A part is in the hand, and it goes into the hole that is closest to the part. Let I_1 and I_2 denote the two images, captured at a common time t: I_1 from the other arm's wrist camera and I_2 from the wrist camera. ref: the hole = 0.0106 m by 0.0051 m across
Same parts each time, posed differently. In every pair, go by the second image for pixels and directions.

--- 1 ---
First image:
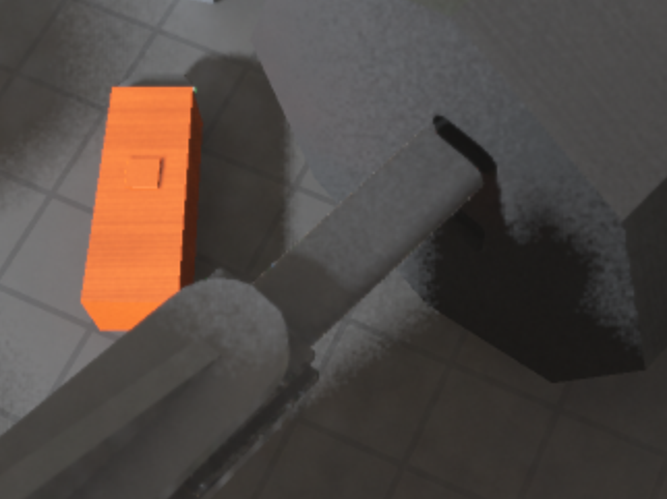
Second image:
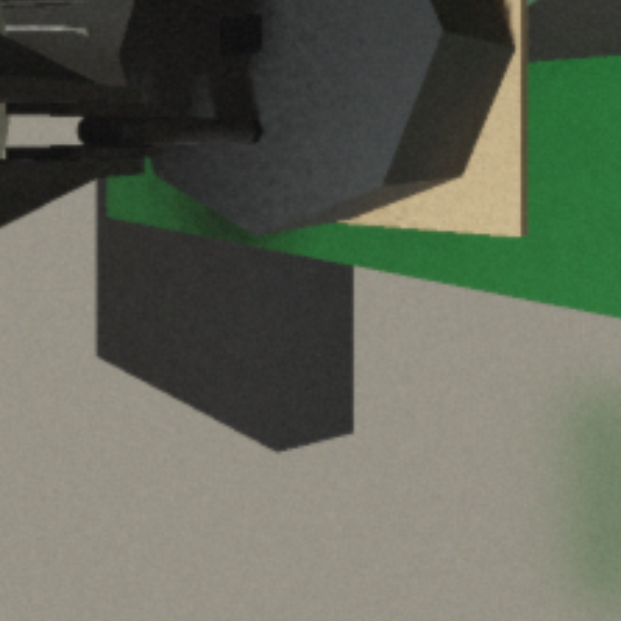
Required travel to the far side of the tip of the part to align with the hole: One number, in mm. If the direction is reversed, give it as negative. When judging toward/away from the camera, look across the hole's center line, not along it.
0.0
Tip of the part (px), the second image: (233, 130)

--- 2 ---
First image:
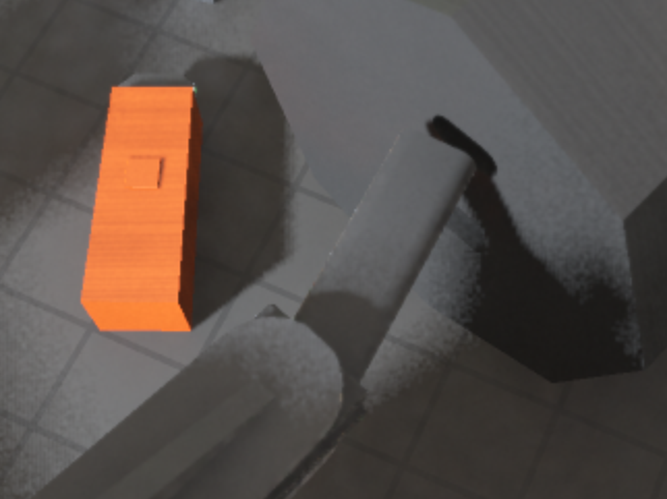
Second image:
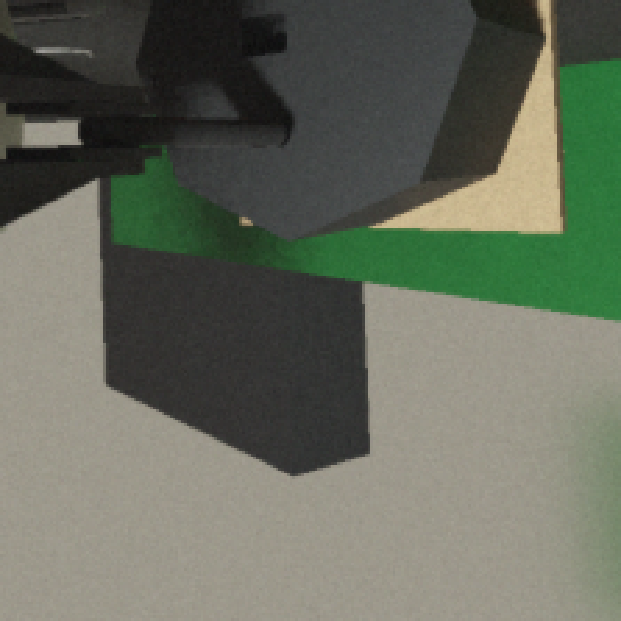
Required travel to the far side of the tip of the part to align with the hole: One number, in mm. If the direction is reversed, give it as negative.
1.9
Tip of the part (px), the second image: (267, 132)

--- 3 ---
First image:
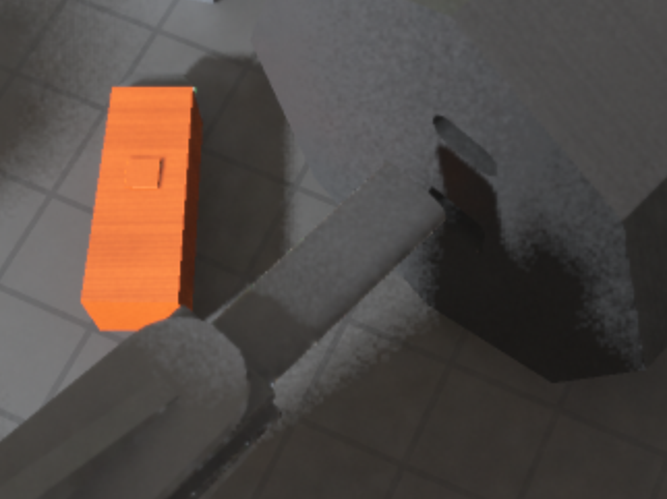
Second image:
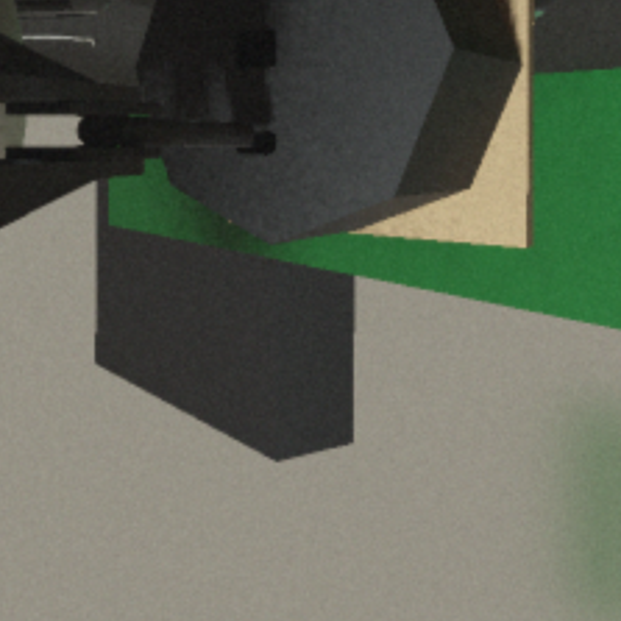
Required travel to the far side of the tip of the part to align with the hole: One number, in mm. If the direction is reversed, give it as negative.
0.5
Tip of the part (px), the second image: (233, 135)

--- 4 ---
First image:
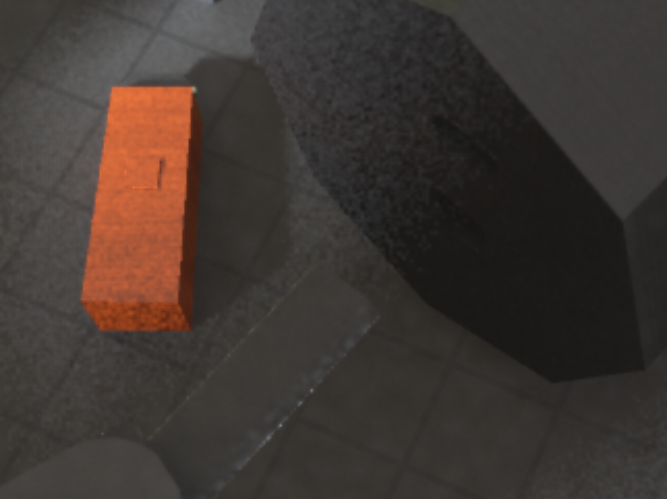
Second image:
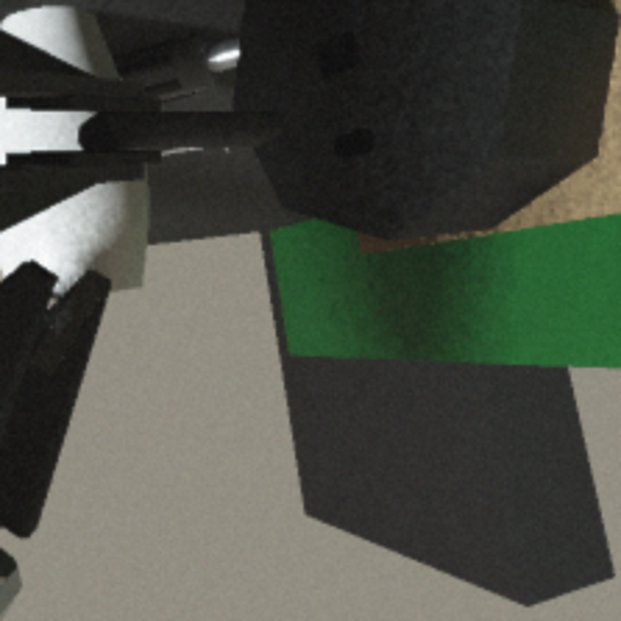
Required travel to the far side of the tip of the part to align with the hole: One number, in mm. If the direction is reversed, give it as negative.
-2.8
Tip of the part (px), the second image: (264, 129)
